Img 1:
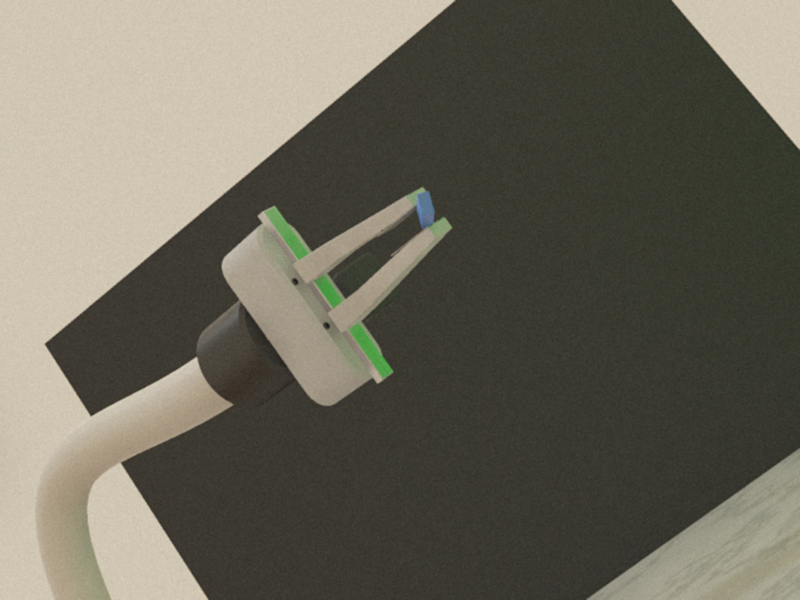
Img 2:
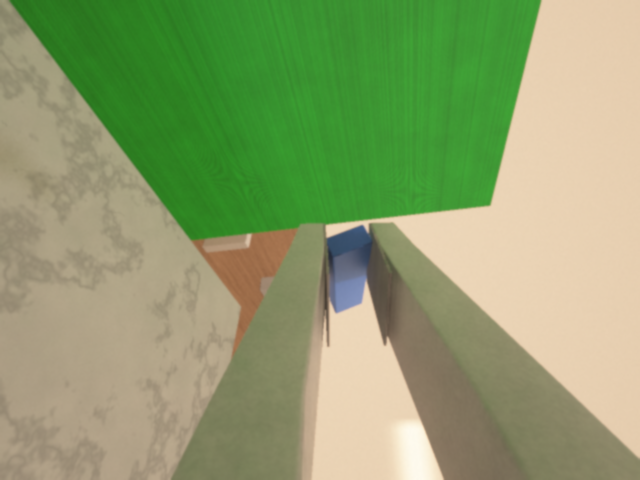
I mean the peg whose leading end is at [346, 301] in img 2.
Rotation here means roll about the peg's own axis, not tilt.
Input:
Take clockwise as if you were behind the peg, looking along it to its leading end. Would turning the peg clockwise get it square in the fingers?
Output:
yes

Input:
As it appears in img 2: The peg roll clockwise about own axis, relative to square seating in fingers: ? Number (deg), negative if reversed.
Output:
-21
